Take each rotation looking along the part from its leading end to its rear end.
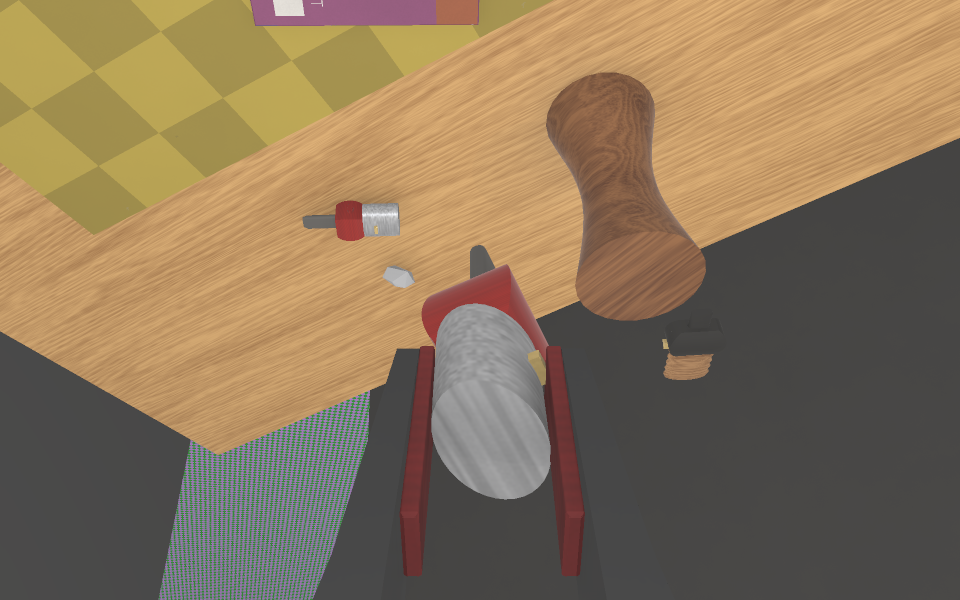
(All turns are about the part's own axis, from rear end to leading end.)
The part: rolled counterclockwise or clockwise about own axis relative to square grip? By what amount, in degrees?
24.8° clockwise

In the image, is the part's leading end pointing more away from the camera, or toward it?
away
